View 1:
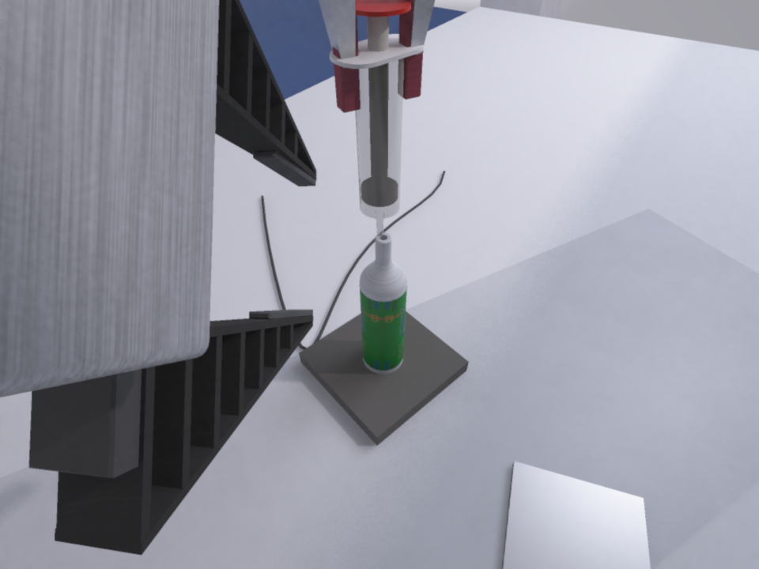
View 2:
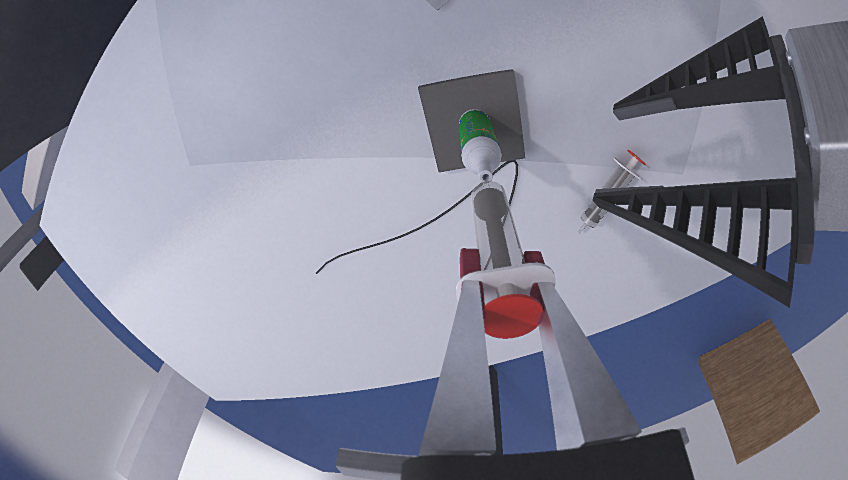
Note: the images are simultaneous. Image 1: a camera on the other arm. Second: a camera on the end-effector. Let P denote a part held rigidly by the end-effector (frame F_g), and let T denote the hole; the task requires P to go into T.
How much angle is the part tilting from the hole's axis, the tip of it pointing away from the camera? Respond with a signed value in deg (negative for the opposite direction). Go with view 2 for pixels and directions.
0.2

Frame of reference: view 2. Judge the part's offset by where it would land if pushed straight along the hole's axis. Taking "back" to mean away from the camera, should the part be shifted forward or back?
forward

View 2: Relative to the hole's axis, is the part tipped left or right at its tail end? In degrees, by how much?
0.6 degrees right

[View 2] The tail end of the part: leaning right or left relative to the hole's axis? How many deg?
0.6 degrees right
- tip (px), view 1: (380, 232)
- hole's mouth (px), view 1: (383, 237)
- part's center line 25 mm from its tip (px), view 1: (379, 192)
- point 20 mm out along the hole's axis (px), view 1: (383, 205)
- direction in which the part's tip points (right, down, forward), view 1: [0.00, 0.71, 0.71]
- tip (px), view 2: (485, 183)
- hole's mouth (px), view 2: (485, 177)
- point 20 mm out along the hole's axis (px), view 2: (489, 193)
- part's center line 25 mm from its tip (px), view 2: (490, 204)
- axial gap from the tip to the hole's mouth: 1 mm
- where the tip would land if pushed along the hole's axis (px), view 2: (485, 182)
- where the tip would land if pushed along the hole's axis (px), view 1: (380, 233)
